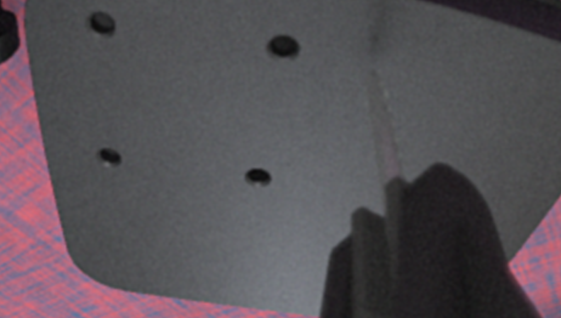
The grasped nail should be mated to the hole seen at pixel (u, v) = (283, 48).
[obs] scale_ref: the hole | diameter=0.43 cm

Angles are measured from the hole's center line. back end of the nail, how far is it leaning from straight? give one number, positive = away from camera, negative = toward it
-4°
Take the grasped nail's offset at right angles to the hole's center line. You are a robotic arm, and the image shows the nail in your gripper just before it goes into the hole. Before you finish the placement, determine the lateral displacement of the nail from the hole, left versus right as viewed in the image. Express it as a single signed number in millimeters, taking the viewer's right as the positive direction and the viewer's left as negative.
+15 mm
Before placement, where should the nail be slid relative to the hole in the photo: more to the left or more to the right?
It should be slid more to the left.
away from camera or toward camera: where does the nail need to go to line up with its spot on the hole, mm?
toward camera, 3 mm
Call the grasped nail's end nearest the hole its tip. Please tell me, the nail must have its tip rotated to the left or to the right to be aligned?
To the right.
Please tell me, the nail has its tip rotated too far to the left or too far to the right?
Too far to the left.
